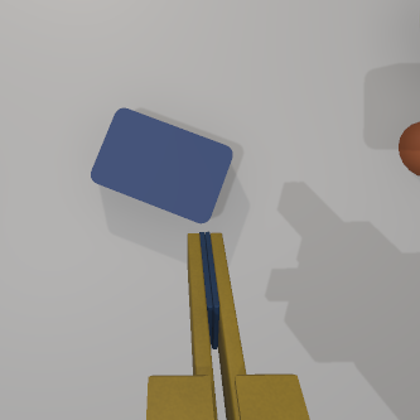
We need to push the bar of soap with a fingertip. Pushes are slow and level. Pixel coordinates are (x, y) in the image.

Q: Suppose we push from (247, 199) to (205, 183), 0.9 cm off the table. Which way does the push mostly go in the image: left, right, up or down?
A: left

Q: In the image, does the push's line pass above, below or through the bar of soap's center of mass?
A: Through it

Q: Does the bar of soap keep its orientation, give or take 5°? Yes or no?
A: Yes
